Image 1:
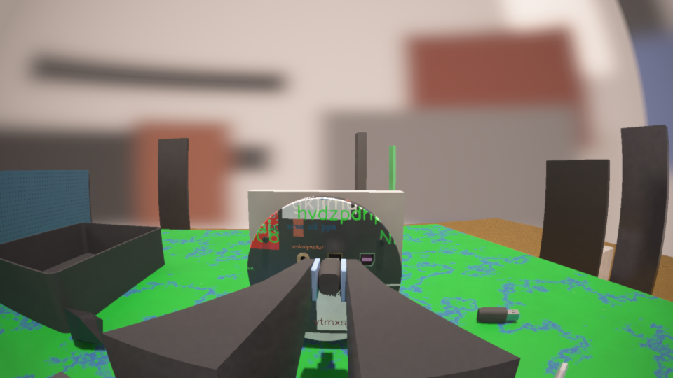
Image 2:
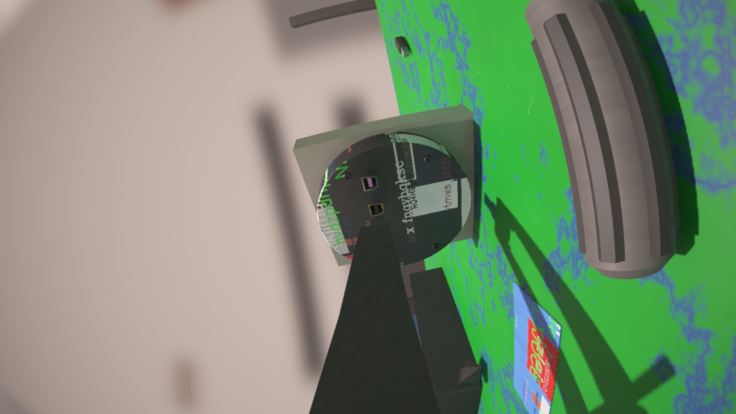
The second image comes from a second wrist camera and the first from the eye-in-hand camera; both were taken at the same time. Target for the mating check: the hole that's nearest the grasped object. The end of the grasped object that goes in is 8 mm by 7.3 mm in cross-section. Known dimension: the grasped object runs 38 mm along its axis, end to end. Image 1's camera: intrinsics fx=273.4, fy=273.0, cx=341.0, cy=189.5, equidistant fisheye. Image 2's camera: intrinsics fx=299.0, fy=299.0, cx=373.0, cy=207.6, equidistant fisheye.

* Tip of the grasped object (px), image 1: x=331, y=264
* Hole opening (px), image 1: x=334, y=259
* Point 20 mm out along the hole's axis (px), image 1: x=333, y=270
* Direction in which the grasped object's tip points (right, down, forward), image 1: [0.00, 0.02, 1.00]
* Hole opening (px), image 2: x=376, y=209
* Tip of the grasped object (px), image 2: x=378, y=220
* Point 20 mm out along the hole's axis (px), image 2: x=379, y=230
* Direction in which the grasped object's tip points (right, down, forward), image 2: [-0.01, -0.60, 0.80]
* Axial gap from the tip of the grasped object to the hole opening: 0.010 m
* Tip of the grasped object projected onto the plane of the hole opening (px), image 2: x=376, y=211
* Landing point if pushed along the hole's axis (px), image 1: x=332, y=259

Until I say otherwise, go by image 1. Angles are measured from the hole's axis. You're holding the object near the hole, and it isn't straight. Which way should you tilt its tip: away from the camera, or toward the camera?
toward

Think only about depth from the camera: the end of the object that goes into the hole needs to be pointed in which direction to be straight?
Toward the camera

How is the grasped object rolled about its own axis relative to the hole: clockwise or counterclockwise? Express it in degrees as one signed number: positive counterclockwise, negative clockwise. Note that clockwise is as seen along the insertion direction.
0.0

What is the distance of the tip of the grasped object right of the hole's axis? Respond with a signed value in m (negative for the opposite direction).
-0.001

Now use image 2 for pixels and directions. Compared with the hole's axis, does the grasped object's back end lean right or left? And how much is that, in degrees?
Hard to tell from this view: probably between 16.0° left and 15.0° right. I'd look again from closer, or from another side.

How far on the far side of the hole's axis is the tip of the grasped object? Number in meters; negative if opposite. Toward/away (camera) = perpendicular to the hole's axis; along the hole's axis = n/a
+0.001

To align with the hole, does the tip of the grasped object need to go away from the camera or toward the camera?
Toward
